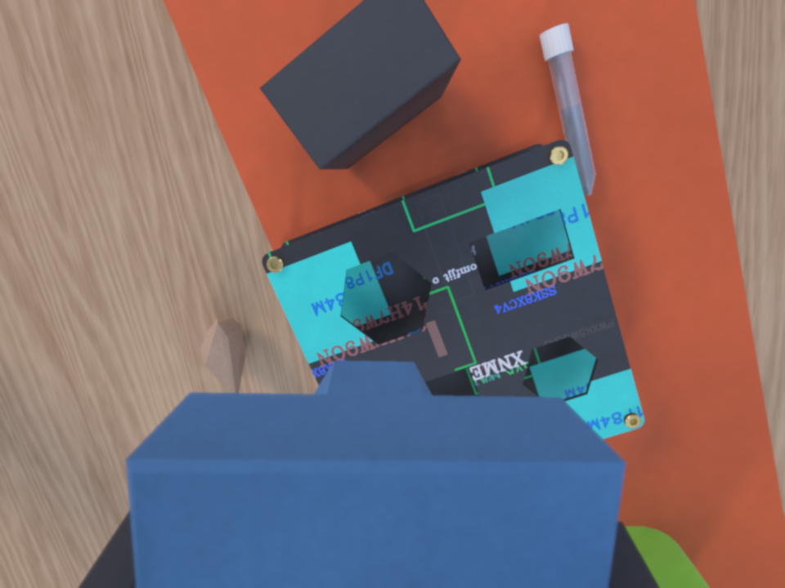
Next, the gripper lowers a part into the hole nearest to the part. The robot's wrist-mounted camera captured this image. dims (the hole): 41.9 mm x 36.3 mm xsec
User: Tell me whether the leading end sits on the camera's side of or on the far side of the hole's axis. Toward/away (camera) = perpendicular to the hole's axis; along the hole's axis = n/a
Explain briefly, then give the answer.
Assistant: Leading end at [372, 424], hole at [385, 300]
Gap along the axis ≈ 76.5 mm
Pushed straight in, it lands at [384, 328]
Its miss has a component of 28.0 px away from the camera
Scale that way ≈ 2.2 px/mm
Offset = 28.0 / 2.2 = 12.7 mm
Answer: Far side
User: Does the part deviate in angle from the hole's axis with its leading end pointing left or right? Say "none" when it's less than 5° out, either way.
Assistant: none
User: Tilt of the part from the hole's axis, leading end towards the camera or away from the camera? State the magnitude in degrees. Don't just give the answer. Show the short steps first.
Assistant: If it were straight, the part would be seen about 32° from end-on
It's seen about 27° from end-on
Its back end leans 32 - 27 = 5° towards the camera, so its leading end points away from the camera
Answer: Away, 5°
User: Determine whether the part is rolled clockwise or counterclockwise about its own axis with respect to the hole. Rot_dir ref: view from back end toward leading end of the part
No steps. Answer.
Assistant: Clockwise
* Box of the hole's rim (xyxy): [341, 254, 430, 343]
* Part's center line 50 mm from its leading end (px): [374, 571]
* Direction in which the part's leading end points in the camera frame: [-0.04, -0.19, 0.98]
